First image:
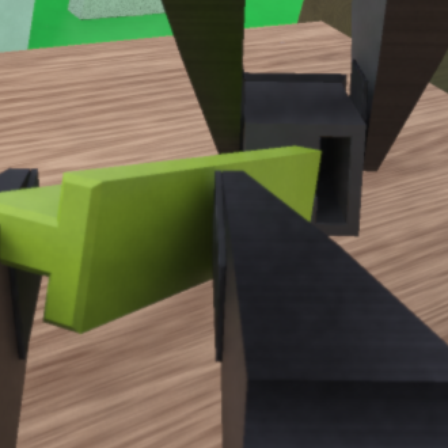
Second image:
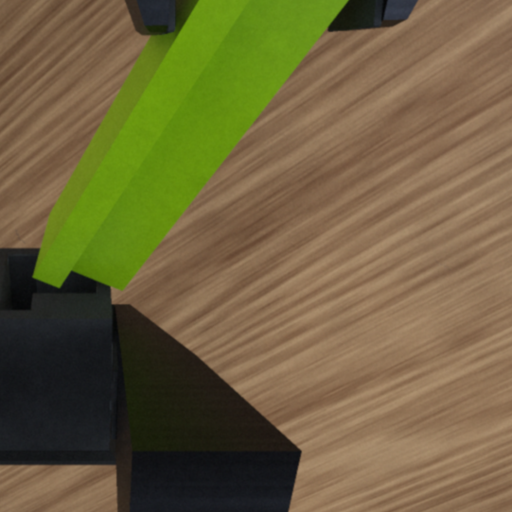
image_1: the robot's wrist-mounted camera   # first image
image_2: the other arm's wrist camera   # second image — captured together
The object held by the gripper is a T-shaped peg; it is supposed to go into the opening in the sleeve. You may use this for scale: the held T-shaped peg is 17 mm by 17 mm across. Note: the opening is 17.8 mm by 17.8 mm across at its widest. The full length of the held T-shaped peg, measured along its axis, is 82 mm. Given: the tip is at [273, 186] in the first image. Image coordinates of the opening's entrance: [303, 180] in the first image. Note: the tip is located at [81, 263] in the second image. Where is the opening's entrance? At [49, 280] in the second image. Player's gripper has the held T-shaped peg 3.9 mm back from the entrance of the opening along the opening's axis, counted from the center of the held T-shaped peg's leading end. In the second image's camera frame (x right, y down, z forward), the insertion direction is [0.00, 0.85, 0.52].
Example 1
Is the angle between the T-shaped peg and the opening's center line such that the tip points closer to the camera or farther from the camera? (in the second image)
farther

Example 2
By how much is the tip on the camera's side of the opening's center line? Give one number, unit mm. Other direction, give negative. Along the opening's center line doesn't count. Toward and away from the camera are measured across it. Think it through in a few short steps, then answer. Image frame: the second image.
The second image: tip at [81, 263], opening at [49, 280]
The first image: tip at [273, 186], opening at [303, 180]
Let g be the gap along the axis, d the offset away from the second image's camera, and s the offset to the right in the second image
s ≈ 6.1 mm
In the second image it looks 2.9 mm out along the axis: 0.81 g + 0.58 d - 0.02 s = 2.9
In the first image it looks -0.5 mm out along the axis: 0.35 g + 0.9 d - 0.25 s = -0.5
Solving: g = 4.0 mm, d = -0.4 mm
Answer: 0.4

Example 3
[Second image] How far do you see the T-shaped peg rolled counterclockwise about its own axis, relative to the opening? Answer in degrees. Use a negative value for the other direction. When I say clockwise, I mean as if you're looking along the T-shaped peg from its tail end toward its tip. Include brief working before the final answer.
Across its tip, its midline runs from [44, 248] to [118, 278]
Matched to the opening, that would run from [43, 250] to [118, 276]
So it's rolled about 5° clockwise
Answer: -5

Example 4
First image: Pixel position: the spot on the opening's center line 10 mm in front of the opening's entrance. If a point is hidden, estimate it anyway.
[308, 199]

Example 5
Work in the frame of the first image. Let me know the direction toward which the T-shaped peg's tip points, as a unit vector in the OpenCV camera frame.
[0.43, 0.02, 0.90]

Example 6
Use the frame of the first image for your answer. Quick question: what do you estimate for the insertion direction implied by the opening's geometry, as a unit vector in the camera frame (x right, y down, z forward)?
[0.03, -0.25, 0.97]

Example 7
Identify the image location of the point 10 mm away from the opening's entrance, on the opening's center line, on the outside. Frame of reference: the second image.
[48, 235]

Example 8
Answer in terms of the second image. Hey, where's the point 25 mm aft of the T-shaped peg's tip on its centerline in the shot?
[143, 171]

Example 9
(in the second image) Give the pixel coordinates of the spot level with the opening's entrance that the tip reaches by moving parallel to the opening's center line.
[81, 280]

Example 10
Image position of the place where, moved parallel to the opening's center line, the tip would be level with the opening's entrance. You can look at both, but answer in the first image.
[271, 179]
